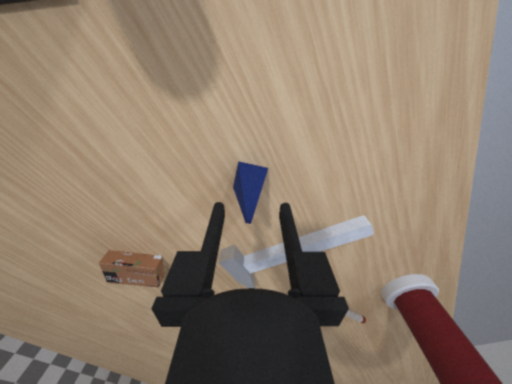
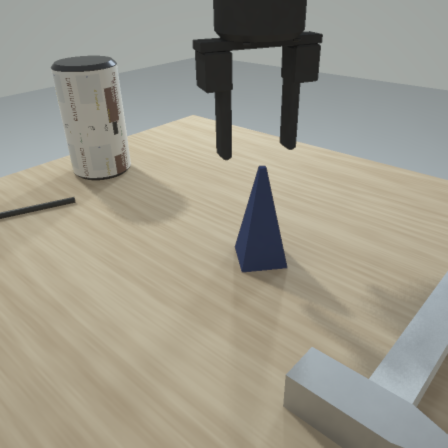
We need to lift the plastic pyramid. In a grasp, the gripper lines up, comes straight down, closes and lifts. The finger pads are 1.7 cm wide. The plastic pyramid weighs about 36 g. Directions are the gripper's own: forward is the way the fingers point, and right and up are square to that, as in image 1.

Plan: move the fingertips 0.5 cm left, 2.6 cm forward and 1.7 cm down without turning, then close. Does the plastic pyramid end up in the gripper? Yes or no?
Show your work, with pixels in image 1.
Open fingertips: [224, 206] and [268, 206]
Their height above the table: 5.7 cm
Way in: clear.
The fingers overlap it by 2.1 cm from their tips.
Width at the pads: 1.4 cm
Once gripped, the pads press on it about 10° from head-on.
Weight: about 36 g
Center of mass: [249, 187], 0.0 cm horizontally from the middle of where it's gripped
The pads can hold that.
Answer: Yes
